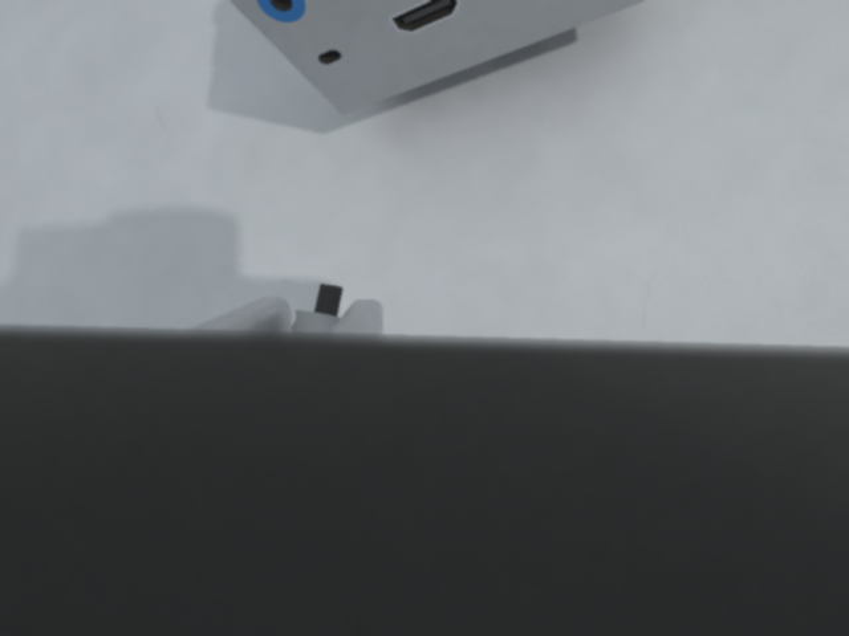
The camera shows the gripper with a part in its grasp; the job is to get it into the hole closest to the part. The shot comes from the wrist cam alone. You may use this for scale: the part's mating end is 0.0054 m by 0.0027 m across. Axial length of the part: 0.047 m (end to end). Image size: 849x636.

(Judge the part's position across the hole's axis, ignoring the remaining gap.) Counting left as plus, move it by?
3.6 mm
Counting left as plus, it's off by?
-3.6 mm
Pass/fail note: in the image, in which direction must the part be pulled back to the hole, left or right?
Left
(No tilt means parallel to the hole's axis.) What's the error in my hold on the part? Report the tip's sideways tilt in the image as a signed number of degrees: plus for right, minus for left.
8°
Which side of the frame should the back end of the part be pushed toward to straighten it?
Right
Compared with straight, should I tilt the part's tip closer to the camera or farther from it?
Farther from the camera.
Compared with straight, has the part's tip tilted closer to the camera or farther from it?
Closer to the camera.
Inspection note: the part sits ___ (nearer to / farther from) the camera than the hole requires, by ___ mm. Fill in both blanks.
Nearer to, 1.1 mm
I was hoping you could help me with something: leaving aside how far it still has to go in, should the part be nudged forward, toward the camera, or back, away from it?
back
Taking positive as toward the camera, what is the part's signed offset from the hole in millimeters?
+1.1 mm
